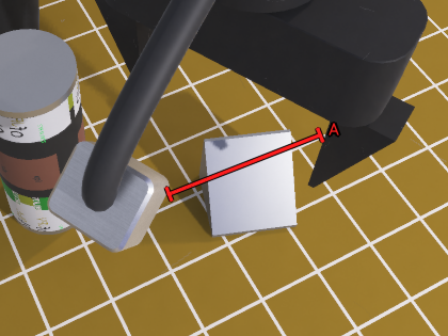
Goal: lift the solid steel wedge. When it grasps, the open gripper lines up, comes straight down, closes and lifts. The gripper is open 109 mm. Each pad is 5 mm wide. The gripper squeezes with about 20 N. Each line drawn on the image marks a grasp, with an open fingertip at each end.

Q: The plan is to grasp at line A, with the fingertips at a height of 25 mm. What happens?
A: It's held firmly, and lifts cleanly.
